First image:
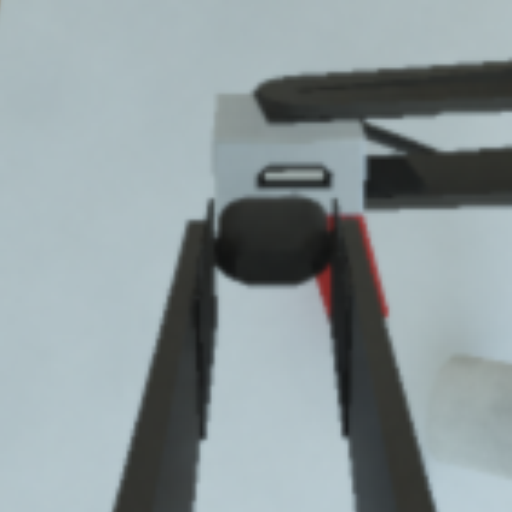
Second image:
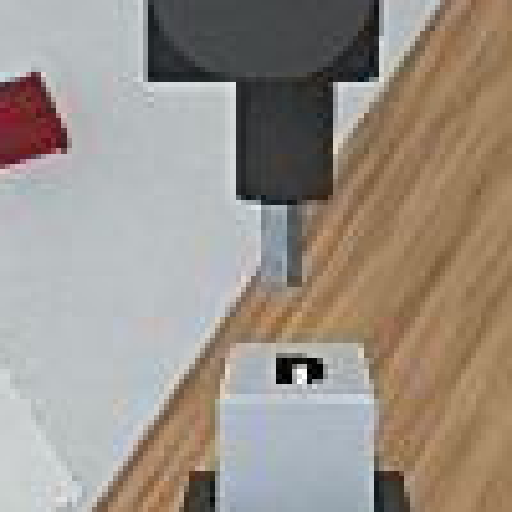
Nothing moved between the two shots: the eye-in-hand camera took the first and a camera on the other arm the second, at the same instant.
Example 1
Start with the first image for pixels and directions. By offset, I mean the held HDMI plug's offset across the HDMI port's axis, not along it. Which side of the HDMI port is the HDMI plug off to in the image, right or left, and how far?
Left, 5 mm
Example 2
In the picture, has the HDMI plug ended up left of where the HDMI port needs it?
Yes
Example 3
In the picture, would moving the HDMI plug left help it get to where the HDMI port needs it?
No
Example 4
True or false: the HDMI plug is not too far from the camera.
False
